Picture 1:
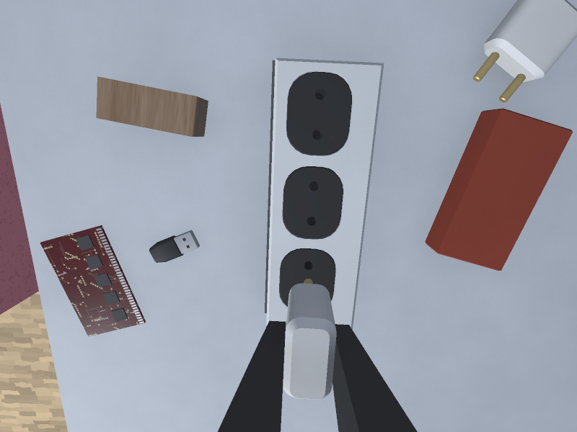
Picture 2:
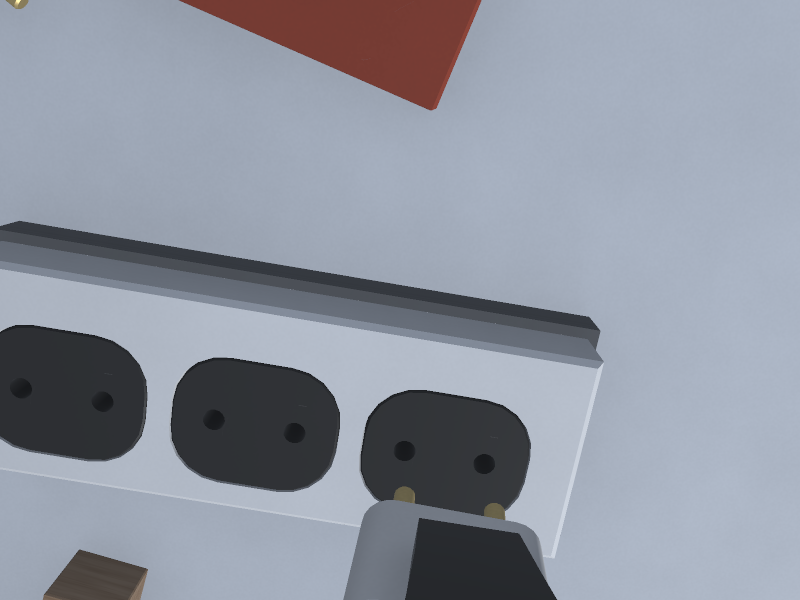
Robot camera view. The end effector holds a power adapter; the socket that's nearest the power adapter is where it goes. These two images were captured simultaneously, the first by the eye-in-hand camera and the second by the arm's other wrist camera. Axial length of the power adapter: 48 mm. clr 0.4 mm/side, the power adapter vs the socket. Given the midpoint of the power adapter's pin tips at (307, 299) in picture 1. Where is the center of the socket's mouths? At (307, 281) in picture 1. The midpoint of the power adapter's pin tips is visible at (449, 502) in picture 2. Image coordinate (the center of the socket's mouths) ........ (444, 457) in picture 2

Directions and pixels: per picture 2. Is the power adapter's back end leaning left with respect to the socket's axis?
yes
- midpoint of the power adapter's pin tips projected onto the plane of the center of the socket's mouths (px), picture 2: (446, 460)
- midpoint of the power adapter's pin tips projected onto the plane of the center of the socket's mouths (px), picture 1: (305, 281)
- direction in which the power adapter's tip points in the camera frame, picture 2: [0.08, -0.27, 0.96]
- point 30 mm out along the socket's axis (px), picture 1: (309, 310)
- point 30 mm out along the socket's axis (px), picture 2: (449, 527)
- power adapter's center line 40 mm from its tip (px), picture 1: (308, 349)
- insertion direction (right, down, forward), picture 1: [0.02, -0.26, 0.97]
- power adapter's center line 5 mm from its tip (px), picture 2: (449, 515)
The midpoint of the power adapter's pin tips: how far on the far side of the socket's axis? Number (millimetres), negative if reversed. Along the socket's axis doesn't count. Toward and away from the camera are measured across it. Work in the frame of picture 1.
+0.5
